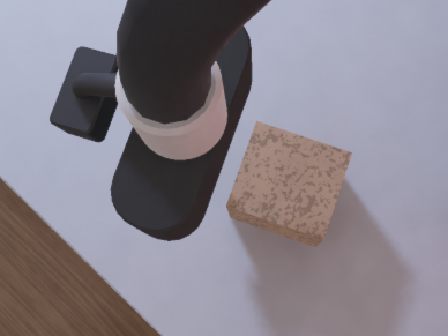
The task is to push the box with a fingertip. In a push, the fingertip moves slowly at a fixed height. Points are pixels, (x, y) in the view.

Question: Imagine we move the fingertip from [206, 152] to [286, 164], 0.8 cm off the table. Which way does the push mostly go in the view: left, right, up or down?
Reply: right

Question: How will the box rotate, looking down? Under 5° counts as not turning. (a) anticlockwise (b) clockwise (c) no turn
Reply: b
